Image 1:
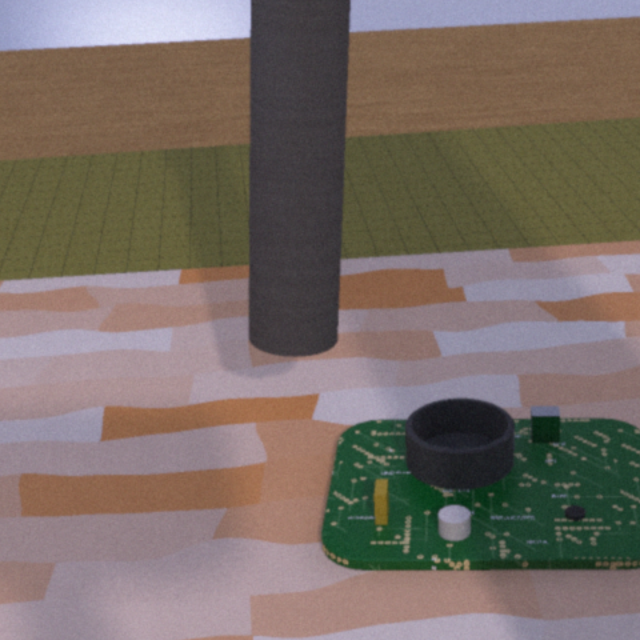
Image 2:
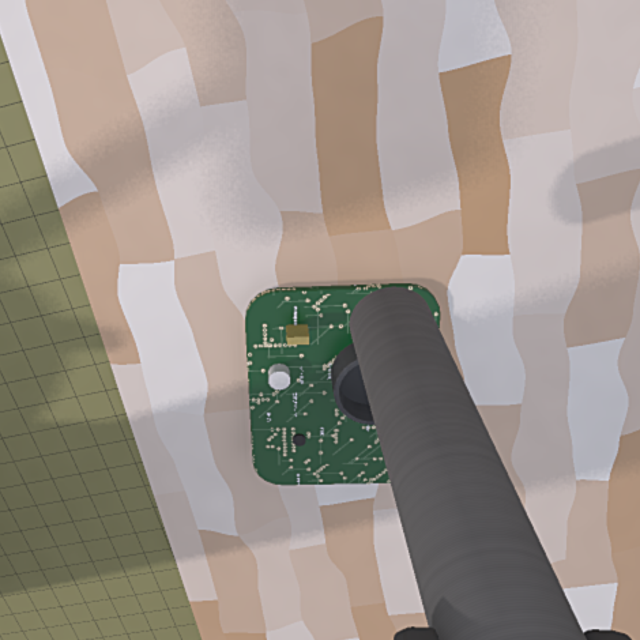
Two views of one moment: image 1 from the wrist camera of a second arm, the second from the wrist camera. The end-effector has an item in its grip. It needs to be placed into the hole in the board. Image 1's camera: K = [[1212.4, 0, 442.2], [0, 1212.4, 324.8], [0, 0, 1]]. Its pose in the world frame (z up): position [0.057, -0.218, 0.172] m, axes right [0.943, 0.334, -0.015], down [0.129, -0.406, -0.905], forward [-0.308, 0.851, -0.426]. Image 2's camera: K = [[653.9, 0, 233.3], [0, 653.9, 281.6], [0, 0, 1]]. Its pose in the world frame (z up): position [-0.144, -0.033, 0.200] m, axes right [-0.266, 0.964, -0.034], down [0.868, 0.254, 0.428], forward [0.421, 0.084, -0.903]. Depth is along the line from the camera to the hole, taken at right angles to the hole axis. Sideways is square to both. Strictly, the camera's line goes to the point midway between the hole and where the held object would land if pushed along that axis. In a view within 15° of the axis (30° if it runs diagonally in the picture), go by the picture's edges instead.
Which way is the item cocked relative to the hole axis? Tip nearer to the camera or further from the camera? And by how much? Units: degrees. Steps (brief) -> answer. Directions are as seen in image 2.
If it were straight, the item would be seen about 31° from end-on
It's seen about 36° from end-on
Its rear end leans 36 - 31 = 5° further from the camera, so its tip points nearer to the camera
Answer: Nearer, 5°

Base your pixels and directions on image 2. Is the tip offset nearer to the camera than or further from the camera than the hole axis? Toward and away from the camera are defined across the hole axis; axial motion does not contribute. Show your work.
Image 2: tip at (389, 321), hole at (376, 391)
Image 1: tip at (293, 337), hole at (459, 423)
Let g be the gap along the axis, d the offset away from image 2's camera, and s the offset to the right in image 2
s ≈ 10.2 mm
In image 2 it looks -17.4 mm out along the axis: 0.59 g + 0.81 d - 0.03 s = -17.4
In image 1 it looks 21.8 mm out along the axis: 0.87 g + 0.14 d + 0.48 s = 21.8
Solving: g = 25.9 mm, d = -39.9 mm
Answer: Nearer
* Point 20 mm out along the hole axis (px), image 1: (458, 354)
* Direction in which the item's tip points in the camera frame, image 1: [-0.07, 0.91, 0.40]
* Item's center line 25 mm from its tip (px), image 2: (410, 378)
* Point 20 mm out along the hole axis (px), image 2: (386, 428)
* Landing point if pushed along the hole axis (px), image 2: (374, 281)
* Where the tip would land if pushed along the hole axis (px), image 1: (300, 428)
